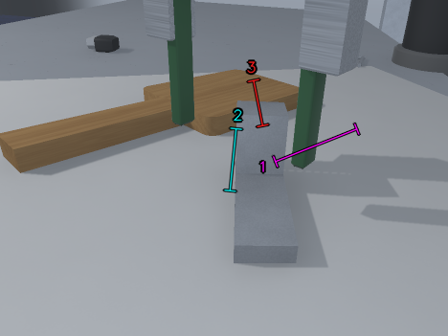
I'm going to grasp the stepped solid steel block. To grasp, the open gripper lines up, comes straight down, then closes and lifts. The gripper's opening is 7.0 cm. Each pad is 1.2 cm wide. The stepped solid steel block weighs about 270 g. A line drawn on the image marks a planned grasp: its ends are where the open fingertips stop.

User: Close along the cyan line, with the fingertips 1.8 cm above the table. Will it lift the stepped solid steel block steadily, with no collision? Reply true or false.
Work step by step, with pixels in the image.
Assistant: Open fingertips: (236, 128) and (230, 190)
Way in: clear.
The fingers overlap it by 2.4 cm from their tips.
Width at the pads: 2.0 cm
Once gripped, the pads press on it head-on.
Weight: about 270 g
Center of mass: (260, 167), 1.9 cm horizontally from the middle of where it's gripped
The pads can hold that.
Answer: true
